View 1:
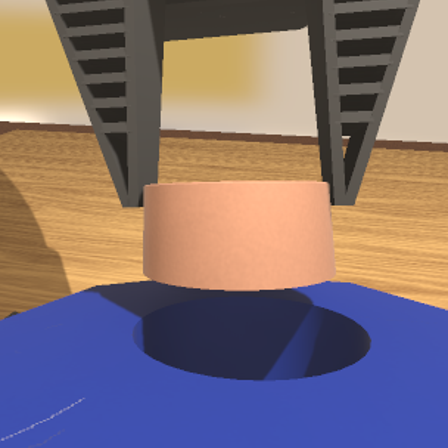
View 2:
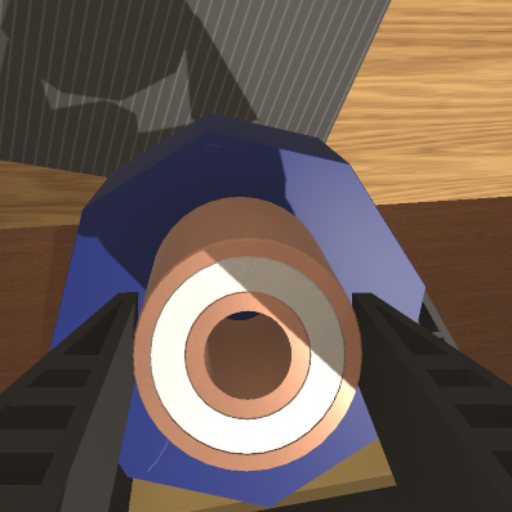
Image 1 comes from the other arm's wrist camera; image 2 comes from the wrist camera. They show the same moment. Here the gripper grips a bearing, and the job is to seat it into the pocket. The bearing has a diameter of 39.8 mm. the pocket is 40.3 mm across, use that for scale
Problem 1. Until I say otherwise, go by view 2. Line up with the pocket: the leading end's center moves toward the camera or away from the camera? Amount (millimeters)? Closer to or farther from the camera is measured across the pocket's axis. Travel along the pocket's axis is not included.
Away, 12.6 mm
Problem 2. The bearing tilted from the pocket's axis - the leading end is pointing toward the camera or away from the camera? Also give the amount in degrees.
Away, 0.9°
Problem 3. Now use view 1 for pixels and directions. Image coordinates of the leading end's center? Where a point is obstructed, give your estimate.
(237, 268)
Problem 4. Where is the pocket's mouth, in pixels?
(247, 326)
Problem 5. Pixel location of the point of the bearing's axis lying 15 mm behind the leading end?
(234, 196)
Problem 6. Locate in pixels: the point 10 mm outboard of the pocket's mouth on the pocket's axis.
(245, 267)
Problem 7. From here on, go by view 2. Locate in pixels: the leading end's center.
(239, 286)
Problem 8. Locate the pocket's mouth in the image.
(246, 316)
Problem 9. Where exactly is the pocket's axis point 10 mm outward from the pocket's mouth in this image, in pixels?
(251, 352)
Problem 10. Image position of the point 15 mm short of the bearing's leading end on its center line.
(246, 342)
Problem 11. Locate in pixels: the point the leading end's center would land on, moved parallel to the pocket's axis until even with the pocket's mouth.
(237, 265)
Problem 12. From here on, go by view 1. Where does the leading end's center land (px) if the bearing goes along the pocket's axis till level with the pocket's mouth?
(238, 306)
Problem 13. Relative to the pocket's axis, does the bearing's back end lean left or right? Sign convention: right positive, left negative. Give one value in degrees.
-0.2
